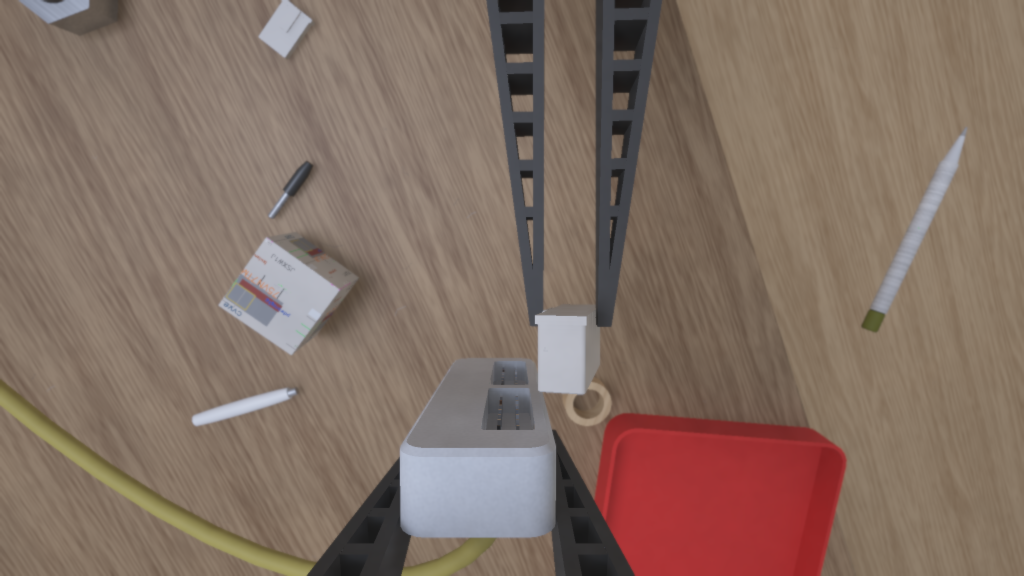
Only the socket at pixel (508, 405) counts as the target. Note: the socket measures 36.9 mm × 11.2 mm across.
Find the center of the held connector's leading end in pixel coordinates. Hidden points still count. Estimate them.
(572, 376)
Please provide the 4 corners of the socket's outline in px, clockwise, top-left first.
(488, 387), (529, 387), (535, 430), (480, 430)
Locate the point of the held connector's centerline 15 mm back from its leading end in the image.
(572, 318)
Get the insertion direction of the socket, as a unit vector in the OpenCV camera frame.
[0.00, 1.00, 0.04]
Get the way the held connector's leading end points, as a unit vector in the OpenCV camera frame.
[0.00, 1.00, 0.04]
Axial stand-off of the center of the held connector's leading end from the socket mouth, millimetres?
4.9 mm
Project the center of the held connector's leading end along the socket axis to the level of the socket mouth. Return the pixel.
(572, 395)
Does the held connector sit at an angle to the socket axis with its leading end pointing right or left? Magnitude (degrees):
0°
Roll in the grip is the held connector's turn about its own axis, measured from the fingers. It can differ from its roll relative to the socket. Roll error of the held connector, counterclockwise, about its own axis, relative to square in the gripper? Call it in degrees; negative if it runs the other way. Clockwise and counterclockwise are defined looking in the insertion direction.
-11
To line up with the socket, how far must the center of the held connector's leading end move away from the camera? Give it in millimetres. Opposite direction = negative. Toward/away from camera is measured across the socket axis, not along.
-10.5
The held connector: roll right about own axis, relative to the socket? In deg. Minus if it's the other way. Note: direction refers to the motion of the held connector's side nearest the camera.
-15
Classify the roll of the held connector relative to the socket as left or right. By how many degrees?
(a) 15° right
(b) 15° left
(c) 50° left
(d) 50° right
b
